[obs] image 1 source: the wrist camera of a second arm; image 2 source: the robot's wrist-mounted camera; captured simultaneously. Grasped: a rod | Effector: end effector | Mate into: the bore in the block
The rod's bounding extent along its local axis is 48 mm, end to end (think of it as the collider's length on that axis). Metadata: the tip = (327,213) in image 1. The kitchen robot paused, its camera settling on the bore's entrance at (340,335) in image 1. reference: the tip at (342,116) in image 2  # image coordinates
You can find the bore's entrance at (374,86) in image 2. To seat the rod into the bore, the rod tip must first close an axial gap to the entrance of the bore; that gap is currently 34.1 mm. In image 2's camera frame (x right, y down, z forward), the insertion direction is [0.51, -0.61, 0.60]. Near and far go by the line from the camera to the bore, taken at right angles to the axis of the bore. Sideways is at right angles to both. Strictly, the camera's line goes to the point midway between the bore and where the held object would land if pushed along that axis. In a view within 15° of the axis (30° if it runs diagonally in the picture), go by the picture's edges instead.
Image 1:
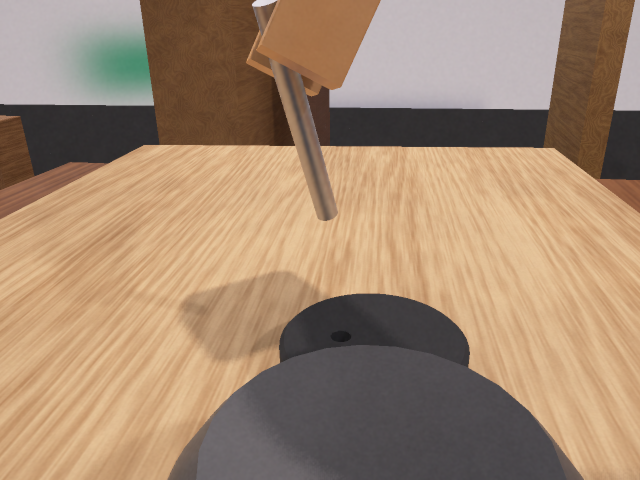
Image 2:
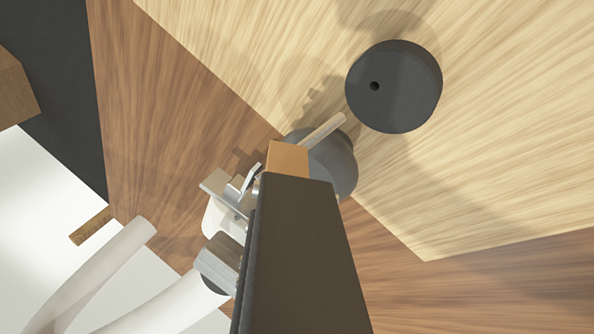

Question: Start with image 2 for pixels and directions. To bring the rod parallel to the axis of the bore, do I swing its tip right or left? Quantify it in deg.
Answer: Left, 11.8 deg
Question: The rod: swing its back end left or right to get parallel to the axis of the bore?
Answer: Right
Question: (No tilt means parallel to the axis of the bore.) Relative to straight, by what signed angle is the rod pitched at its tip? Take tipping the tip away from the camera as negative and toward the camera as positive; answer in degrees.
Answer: +18.5°
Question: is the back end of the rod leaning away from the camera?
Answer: yes
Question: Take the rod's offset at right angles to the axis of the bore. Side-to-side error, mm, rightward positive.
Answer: -3.0 mm
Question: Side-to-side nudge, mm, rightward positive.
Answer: 3.0 mm
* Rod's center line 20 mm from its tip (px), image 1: (306,140)
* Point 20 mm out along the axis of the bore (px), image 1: (340,266)
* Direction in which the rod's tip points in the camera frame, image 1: [0.23, 0.73, 0.64]
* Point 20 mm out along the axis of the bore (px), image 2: (360,104)
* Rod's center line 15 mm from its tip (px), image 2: (318,135)
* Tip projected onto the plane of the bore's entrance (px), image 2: (368,83)
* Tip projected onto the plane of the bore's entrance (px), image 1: (329,337)
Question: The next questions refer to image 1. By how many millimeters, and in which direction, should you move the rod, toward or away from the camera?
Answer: 0.8 mm away from the camera
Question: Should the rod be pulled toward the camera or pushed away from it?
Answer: pushed
